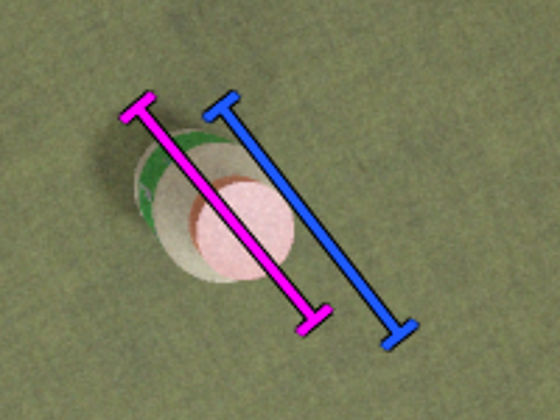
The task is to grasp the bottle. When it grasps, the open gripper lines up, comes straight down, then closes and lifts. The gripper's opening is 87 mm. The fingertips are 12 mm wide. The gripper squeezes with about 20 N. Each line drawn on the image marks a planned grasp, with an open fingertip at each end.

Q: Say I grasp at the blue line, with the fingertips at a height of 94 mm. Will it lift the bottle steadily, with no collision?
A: No.
